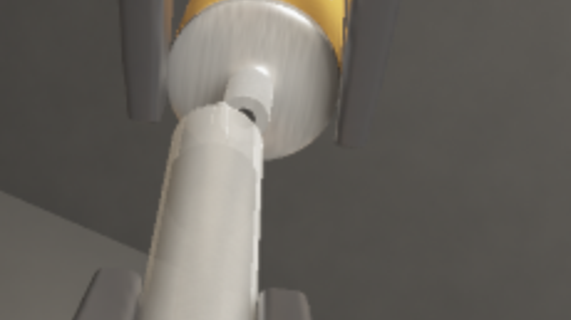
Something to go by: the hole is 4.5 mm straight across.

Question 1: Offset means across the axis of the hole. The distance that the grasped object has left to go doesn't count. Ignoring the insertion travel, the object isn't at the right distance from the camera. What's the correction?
Move it farther from the camera.
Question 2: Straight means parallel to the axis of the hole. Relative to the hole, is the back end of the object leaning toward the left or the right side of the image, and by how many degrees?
Toward the right side, 4 degrees
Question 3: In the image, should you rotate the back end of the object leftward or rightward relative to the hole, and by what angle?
Leftward, 4°
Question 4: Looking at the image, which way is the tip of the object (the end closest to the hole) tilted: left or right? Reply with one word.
left
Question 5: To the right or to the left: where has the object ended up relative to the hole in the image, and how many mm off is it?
To the left, 4.8 mm
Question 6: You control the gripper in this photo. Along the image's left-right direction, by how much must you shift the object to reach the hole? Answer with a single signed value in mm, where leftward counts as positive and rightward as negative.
-4.8 mm
